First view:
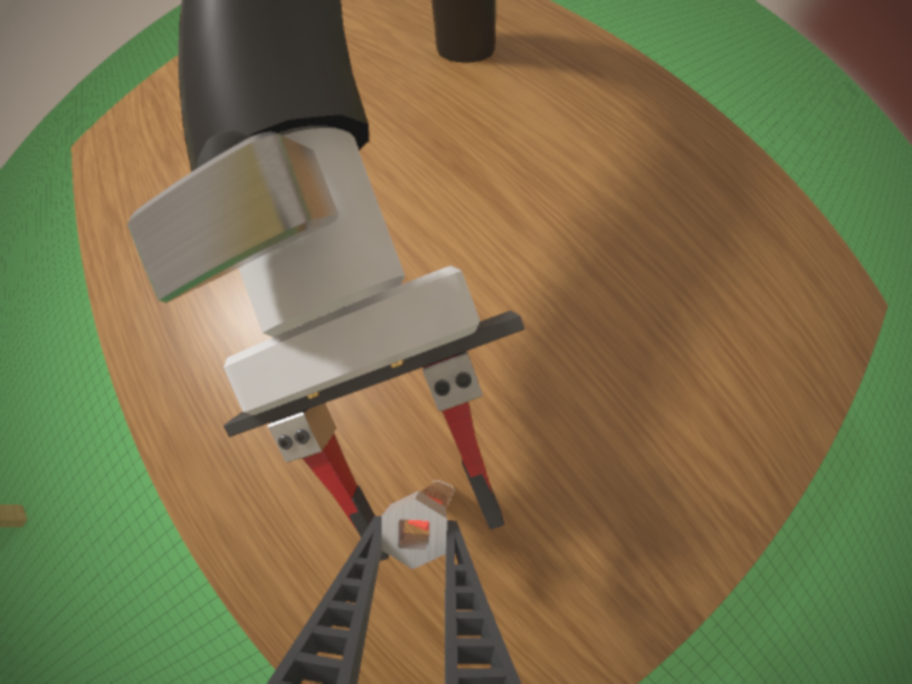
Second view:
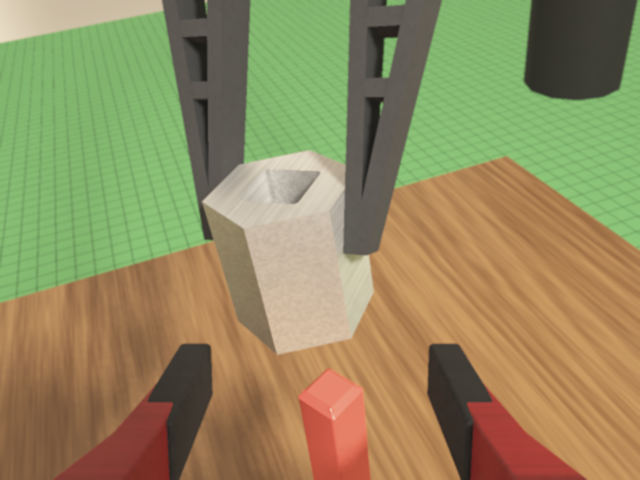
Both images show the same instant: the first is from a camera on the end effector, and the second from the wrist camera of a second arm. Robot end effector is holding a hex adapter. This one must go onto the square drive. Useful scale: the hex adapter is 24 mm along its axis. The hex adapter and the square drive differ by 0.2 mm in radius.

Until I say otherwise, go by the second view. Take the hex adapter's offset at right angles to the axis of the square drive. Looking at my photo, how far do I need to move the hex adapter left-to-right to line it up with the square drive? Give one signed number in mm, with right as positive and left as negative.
+2 mm

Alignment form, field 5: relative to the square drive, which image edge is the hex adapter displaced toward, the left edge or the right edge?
Left edge

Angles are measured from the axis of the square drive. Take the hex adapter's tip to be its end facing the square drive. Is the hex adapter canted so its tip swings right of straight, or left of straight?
Right

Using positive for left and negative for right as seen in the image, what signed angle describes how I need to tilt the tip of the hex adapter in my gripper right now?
2.8°

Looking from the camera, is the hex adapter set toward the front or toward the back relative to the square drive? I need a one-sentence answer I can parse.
It is set toward the front.

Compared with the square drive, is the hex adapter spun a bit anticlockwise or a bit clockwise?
anticlockwise

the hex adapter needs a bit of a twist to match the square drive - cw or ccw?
cw

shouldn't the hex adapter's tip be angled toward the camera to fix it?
no
